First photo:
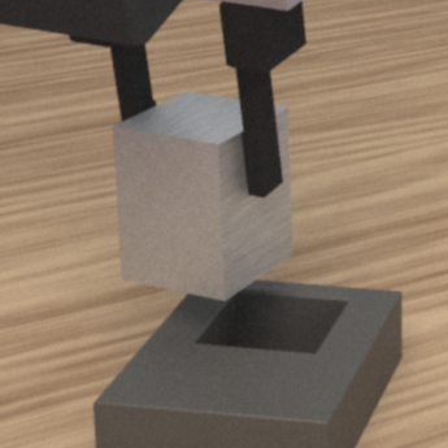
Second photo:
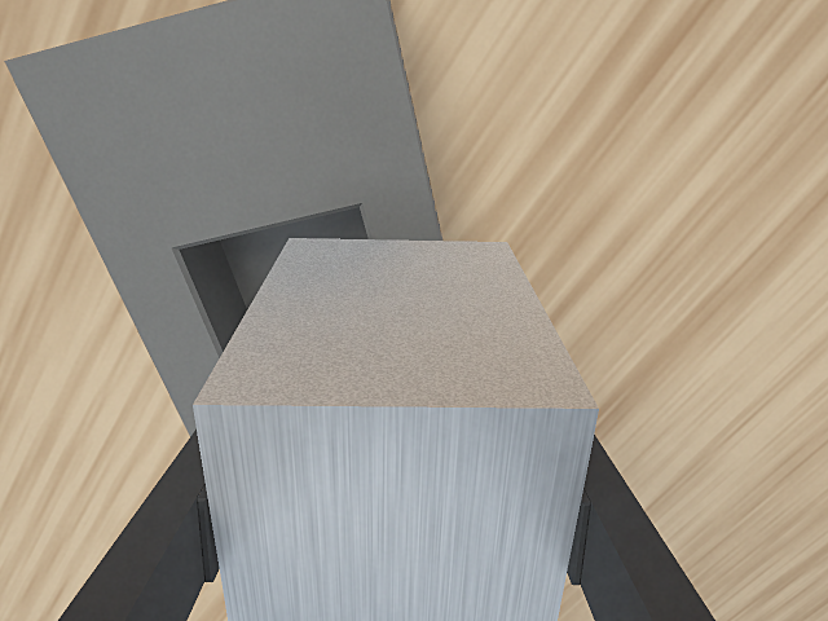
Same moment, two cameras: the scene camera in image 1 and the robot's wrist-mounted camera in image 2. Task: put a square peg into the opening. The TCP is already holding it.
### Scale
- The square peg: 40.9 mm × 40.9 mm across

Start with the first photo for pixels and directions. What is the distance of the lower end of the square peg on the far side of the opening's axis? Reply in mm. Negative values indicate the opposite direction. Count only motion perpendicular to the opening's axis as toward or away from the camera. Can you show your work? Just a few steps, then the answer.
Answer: The first photo: leading end at (208, 266), opening at (273, 319)
The second photo: leading end at (397, 336), opening at (296, 313)
Let g be the gap along the axis, d the offset away from the first photo's camera, and s the offset to the right in the first photo
s ≈ -21.0 mm
In the first photo it looks 19.2 mm out along the axis: 0.9 g + 0.44 d + 0.01 s = 19.2
In the second photo it looks 20.3 mm across the axis (right is positive): 0.84 d - 0.54 s = 20.3
Solving: g = 16.4 mm, d = 10.7 mm
=> 10.7
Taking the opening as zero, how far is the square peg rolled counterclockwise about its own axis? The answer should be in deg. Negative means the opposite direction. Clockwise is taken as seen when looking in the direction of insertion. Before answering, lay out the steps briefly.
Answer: Across its leading end, its midline runs from (159, 256) to (259, 276)
Matched to the opening, that would run from (151, 262) to (266, 270)
So it's rolled about 15° clockwise
=> -15
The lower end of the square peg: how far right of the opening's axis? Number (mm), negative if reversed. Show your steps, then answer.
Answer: Leading end at (208, 266), opening at (273, 319)
Gap along the axis ≈ 16.4 mm
Pushed straight in, it lands at (210, 310)
Its miss has a component of 62.7 px left
Scale that way ≈ 2.99 px/mm
Offset = 62.7 / 2.99 = 21.0 mm
=> -21.0
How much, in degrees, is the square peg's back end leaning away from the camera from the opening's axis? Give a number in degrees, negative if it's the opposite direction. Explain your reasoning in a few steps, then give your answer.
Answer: Leading end at (208, 266)
50 mm back along its center line: (202, 128)
If it were straight, that would be at (204, 128)
The difference has a component of 0.2 px away from the camera
At about 0.99 px/mm, that's 0.2 / 0.99 = 0.2 mm
Its back end leans asin(0.2 / 50) = 0° that way
=> 0
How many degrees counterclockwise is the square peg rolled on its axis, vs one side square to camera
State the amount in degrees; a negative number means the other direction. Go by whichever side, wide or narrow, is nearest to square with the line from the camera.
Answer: -36
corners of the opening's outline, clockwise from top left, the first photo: (235, 289), (348, 298), (314, 352), (193, 342)
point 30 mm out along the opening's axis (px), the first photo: (271, 238)
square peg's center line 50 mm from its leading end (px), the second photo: (395, 525)
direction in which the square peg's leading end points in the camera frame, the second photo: [-0.02, -0.42, 0.91]
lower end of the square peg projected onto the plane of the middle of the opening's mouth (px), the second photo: (398, 303)
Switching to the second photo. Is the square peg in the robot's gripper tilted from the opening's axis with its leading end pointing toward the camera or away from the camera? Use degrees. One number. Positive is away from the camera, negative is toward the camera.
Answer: 0
